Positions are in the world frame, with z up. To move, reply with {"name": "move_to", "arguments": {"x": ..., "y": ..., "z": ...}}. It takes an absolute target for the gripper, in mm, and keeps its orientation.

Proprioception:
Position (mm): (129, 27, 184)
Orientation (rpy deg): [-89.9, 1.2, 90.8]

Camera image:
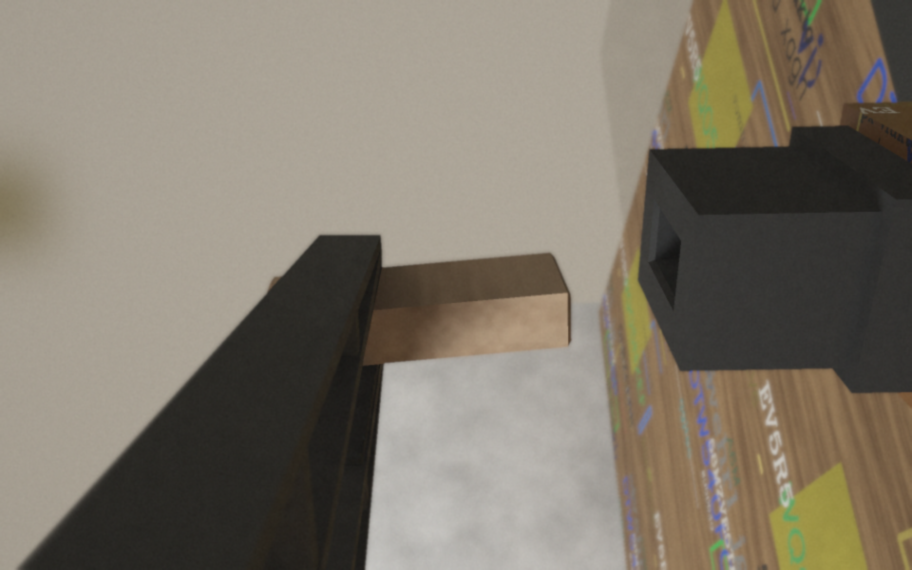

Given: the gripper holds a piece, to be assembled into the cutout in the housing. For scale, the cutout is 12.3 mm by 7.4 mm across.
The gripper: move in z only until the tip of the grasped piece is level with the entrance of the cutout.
{"name": "move_to", "arguments": {"x": 129, "y": 27, "z": 172}}
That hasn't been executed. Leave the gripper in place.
{"name": "move_to", "arguments": {"x": 129, "y": 27, "z": 184}}
